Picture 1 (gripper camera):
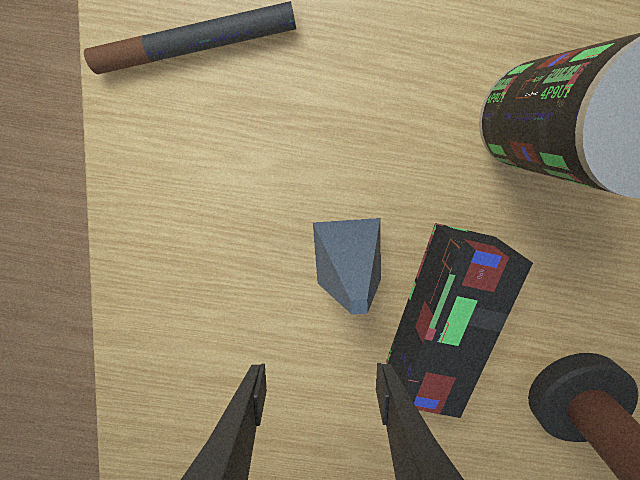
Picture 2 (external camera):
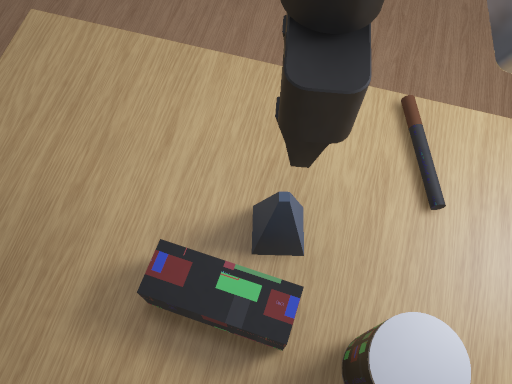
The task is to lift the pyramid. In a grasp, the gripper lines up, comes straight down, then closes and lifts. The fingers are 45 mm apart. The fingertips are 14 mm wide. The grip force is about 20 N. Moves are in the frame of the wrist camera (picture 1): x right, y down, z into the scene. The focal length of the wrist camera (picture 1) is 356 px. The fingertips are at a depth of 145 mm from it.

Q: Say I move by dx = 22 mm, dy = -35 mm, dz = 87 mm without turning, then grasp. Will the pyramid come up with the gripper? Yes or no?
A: Yes

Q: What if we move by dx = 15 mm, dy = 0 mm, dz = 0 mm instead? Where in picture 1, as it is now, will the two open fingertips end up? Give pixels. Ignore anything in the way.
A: [301, 376] and [412, 376]

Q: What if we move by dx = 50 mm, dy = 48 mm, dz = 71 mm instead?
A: [365, 410] and [439, 410]

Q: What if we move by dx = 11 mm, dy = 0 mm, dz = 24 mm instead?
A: [295, 357] and [390, 356]

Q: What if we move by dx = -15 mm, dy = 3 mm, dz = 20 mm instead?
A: [239, 368] and [336, 367]
